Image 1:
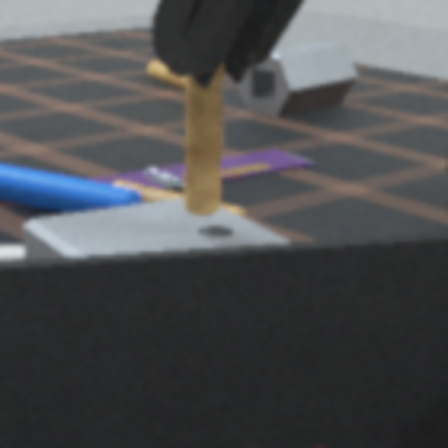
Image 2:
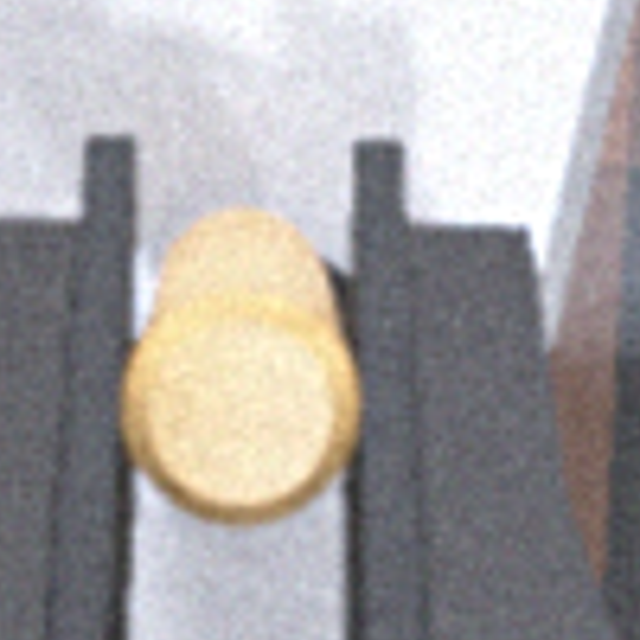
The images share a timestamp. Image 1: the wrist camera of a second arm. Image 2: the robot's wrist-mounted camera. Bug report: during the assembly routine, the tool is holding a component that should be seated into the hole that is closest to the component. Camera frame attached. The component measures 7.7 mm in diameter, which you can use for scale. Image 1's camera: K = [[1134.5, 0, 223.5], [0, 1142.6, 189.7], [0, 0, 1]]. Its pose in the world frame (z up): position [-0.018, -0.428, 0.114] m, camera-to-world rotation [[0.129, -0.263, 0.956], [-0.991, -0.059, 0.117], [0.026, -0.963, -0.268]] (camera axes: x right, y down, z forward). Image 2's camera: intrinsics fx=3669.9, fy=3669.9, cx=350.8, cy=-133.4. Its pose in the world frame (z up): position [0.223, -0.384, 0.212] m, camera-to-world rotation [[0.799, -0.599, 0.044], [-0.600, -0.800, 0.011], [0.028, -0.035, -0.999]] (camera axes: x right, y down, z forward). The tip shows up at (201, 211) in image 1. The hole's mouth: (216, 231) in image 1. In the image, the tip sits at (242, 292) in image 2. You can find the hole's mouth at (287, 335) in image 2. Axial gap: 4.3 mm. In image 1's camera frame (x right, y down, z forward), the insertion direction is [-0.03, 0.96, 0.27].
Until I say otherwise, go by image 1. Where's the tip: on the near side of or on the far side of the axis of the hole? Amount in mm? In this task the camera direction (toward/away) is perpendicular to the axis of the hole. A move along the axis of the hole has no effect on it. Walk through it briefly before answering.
Tip at (201, 211), hole at (216, 231)
Gap along the axis ≈ 4.3 mm
Pushed straight in, it lands at (201, 230)
Its miss has a component of 0.2 px to the far side
Scale that way ≈ 1.41 px/mm
Offset = 0.2 / 1.41 = 0.1 mm
Answer: Far side, 0.1 mm
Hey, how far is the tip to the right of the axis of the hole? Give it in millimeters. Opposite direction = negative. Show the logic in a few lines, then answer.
Tip at (201, 211), hole at (216, 231)
Gap along the axis ≈ 4.3 mm
Pushed straight in, it lands at (201, 230)
Its miss has a component of 14.6 px left
Scale that way ≈ 4.61 px/mm
Offset = 14.6 / 4.61 = 3.2 mm
Answer: -3.2
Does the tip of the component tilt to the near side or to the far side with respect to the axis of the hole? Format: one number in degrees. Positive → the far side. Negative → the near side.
0
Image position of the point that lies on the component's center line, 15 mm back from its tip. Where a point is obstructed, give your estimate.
(203, 143)
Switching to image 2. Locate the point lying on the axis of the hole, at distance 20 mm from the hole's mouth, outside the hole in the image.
(292, 380)
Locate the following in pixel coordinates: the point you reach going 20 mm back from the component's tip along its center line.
(241, 332)
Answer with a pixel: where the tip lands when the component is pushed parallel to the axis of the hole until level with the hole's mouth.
(242, 284)
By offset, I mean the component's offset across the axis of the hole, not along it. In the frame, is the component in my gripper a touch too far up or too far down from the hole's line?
up
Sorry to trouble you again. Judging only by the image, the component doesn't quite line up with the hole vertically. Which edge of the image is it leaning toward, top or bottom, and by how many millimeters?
Top, 2.4 mm
